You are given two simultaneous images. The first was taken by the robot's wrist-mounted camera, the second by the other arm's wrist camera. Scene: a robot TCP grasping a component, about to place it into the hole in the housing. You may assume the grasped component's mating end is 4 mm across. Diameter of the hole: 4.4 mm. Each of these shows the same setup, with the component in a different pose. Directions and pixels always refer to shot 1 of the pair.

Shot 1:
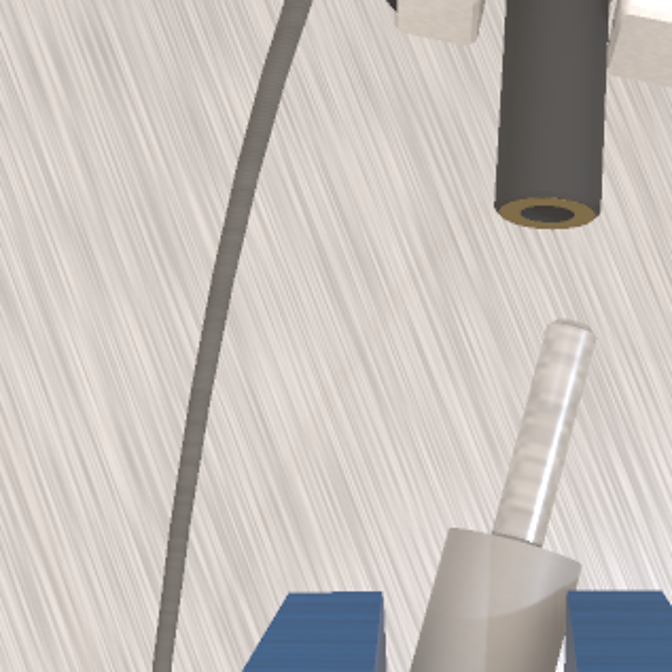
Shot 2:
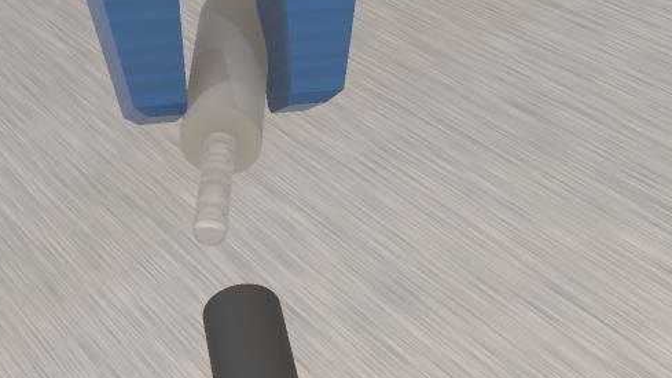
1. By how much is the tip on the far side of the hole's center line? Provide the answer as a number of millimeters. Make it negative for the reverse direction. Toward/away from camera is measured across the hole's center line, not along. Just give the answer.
-2.2
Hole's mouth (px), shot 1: (547, 213)
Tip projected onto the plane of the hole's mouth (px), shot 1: (578, 206)
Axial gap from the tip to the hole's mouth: 9.8 mm

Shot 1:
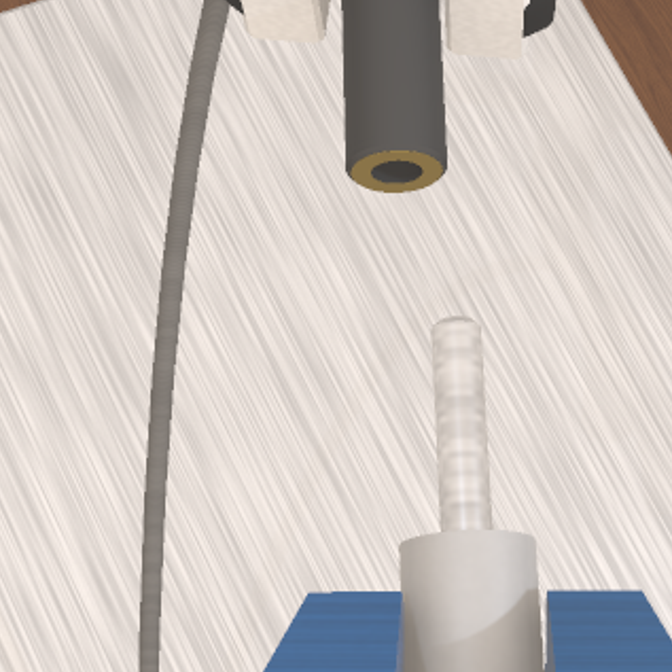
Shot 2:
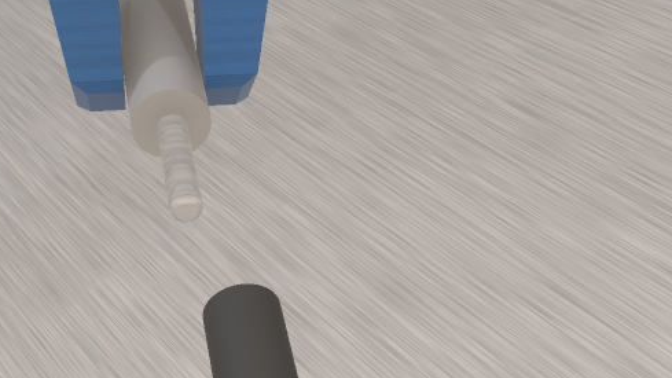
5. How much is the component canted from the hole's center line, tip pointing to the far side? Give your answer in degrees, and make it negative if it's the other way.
-1.6
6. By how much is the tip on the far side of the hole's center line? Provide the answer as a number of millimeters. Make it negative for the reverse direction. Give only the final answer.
-2.1
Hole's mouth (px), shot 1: (396, 172)
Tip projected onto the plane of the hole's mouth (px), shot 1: (447, 158)
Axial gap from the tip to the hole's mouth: 14.7 mm

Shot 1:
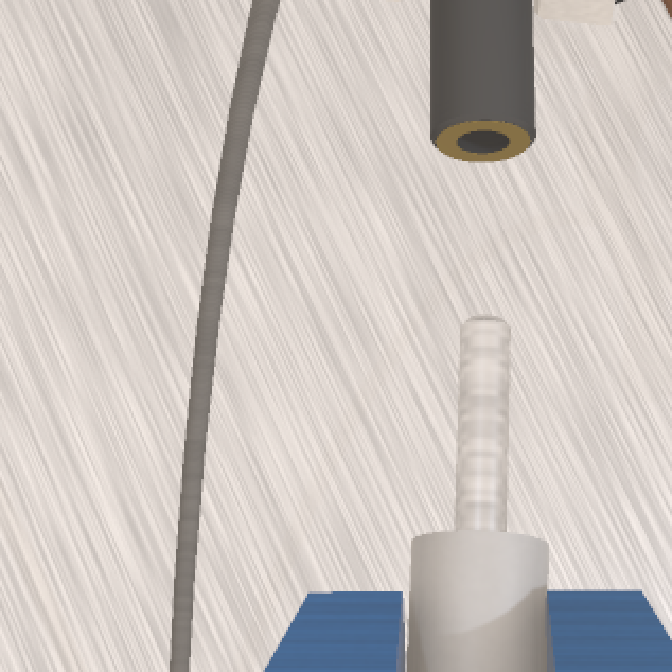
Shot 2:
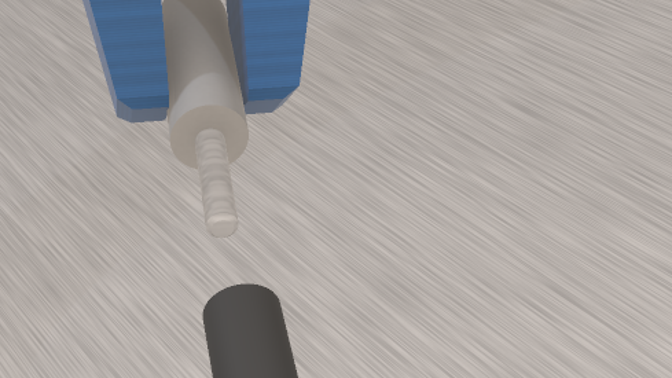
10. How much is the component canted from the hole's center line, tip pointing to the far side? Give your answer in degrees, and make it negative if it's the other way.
0.1
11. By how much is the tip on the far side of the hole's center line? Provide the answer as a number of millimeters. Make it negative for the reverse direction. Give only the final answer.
1.4
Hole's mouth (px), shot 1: (483, 141)
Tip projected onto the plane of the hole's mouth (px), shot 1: (483, 149)
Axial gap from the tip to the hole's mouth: 15.1 mm

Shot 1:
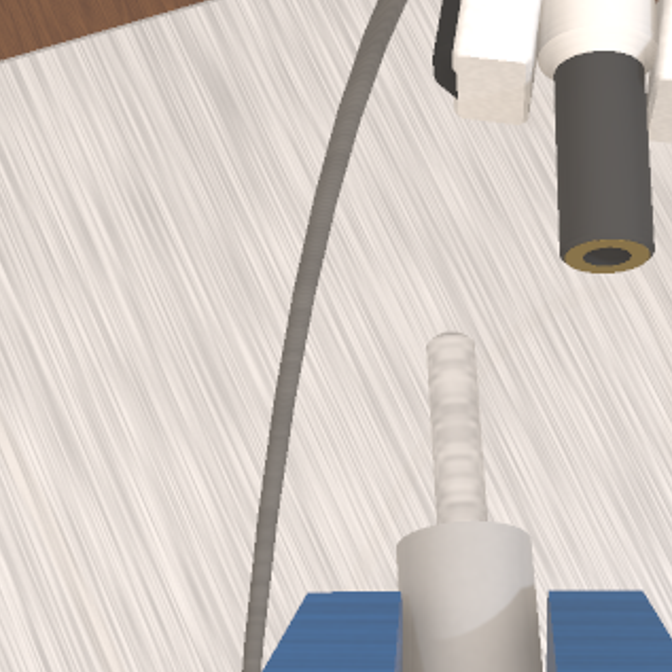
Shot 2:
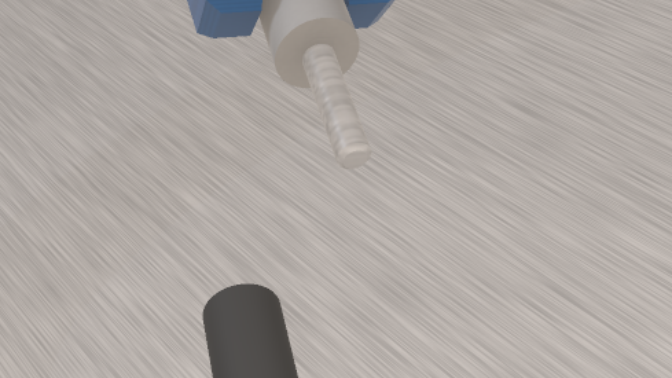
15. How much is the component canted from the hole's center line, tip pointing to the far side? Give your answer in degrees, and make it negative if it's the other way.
7.3
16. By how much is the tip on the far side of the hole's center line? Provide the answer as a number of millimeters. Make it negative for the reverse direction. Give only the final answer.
-10.8
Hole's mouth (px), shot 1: (607, 256)
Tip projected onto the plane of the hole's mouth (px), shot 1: (449, 211)
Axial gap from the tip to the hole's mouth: 11.7 mm

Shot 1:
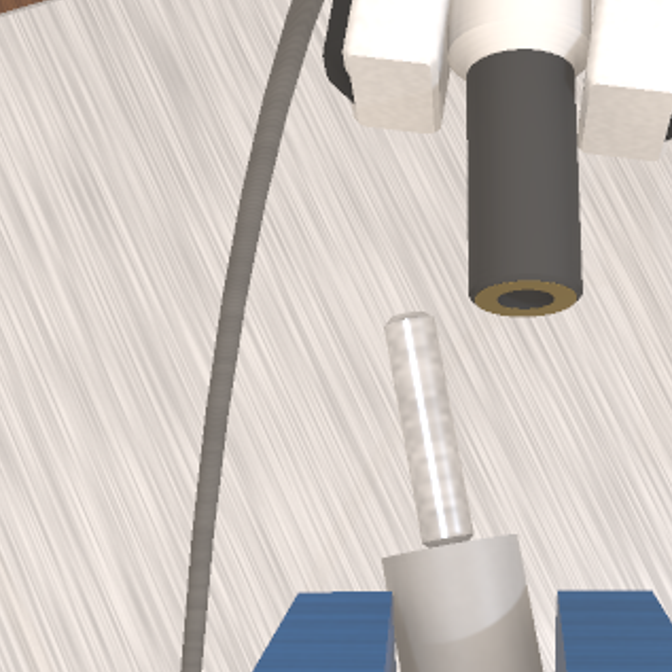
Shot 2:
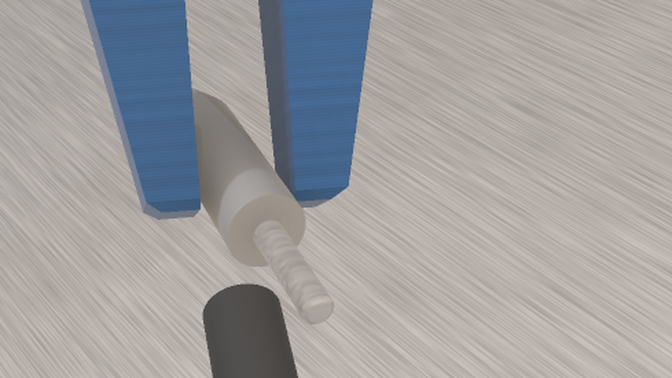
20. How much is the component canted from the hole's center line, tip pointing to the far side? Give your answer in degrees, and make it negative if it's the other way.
-9.2
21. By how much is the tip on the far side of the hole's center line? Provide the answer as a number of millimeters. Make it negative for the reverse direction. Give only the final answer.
2.1
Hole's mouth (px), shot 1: (525, 299)
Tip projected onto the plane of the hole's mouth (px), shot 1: (408, 310)
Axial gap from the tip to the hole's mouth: 0.5 mm
